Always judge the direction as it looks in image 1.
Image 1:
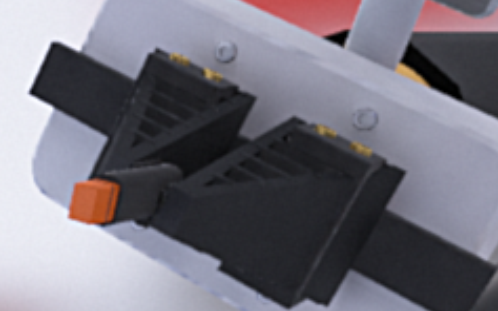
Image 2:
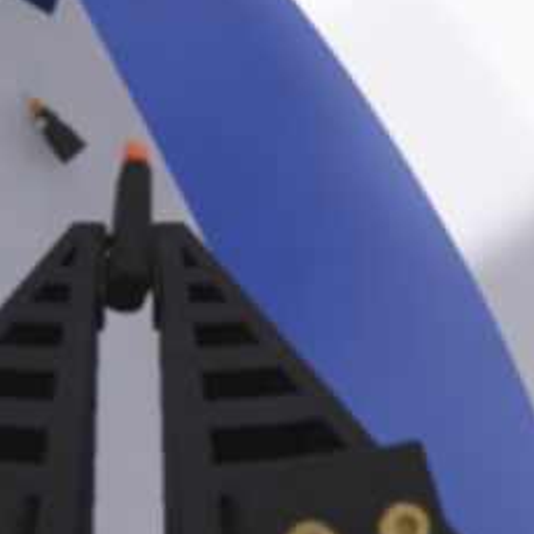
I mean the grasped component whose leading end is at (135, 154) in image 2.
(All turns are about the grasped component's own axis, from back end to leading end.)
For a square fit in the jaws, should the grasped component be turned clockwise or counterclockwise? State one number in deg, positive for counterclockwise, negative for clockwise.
-13.8
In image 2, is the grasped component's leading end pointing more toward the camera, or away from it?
Away
